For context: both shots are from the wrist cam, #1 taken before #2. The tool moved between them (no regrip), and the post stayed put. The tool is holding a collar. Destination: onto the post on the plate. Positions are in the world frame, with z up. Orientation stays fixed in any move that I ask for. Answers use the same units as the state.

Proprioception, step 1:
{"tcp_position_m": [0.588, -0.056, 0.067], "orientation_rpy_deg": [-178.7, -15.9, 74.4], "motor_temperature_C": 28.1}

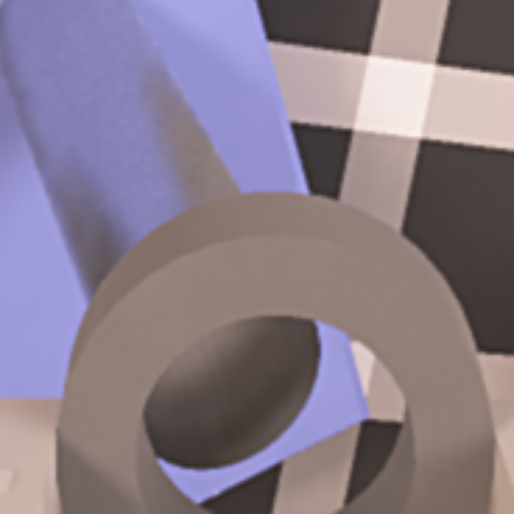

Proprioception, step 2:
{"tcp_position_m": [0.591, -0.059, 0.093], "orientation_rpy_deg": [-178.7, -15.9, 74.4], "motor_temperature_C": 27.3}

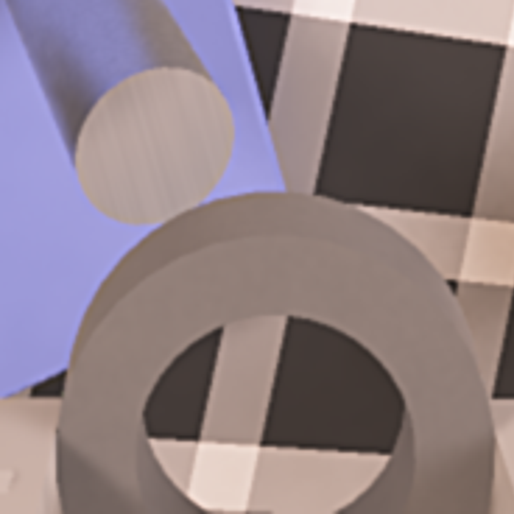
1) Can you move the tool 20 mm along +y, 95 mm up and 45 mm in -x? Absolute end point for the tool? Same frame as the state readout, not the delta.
[0.546, -0.039, 0.188]
